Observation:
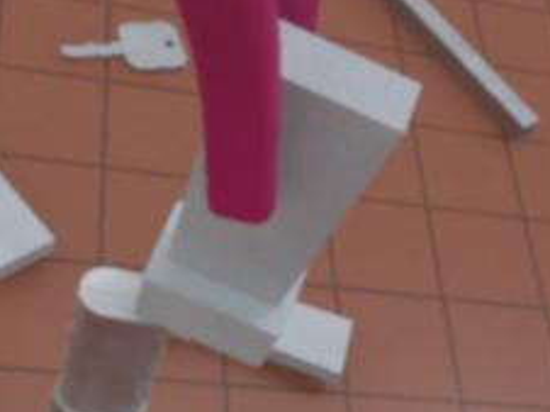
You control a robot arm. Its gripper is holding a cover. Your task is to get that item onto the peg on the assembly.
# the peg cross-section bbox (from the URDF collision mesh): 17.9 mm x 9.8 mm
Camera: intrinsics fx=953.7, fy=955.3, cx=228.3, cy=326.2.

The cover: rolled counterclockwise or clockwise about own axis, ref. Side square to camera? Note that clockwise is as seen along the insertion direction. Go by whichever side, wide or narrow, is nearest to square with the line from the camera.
counterclockwise
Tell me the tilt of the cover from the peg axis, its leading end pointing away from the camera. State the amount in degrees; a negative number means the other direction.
7
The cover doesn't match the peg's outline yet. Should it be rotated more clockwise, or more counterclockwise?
It should be rotated more counterclockwise.
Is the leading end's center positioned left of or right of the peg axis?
right
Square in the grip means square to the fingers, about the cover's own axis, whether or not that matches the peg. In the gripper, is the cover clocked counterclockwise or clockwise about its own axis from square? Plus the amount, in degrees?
0°
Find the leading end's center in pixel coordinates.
(211, 303)
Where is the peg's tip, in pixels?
(130, 296)
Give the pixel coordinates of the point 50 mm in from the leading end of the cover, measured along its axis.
(290, 141)
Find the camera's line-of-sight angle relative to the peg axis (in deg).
33°
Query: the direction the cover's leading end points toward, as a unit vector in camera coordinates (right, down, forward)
[-0.22, 0.39, 0.90]
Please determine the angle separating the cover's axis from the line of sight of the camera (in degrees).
27°
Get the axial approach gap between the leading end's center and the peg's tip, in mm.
4.0 mm
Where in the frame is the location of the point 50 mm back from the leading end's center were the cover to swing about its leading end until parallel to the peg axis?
(295, 105)
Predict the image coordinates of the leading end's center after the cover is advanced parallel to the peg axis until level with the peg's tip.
(206, 314)
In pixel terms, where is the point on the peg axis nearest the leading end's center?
(133, 284)
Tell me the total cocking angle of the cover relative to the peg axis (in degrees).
7°
